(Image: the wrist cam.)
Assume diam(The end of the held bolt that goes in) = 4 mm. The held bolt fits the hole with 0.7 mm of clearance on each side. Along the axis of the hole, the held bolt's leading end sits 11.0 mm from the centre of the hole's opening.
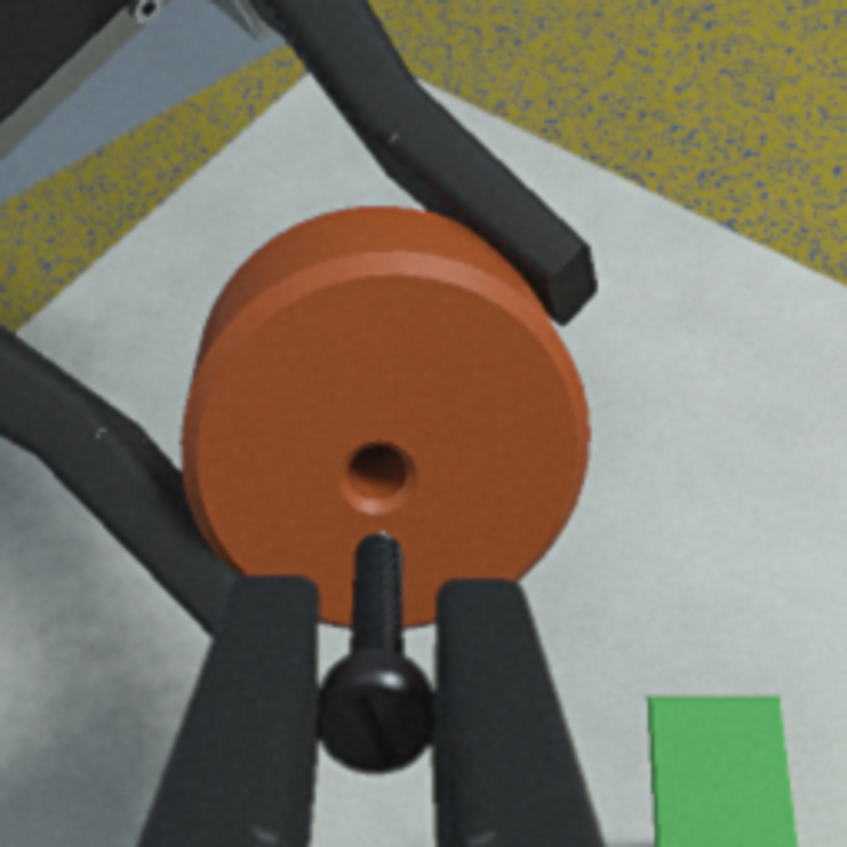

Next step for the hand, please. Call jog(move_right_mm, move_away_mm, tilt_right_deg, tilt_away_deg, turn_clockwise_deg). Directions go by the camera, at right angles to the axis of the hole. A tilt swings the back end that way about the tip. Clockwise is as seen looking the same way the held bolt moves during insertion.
jog(0.8, -1.1, 5, 0, 0)
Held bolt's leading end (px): (378, 553)
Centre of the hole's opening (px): (377, 477)
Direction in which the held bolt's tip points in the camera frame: [0.00, -0.26, 0.97]
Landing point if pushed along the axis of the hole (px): (370, 489)
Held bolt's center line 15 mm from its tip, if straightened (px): (393, 665)
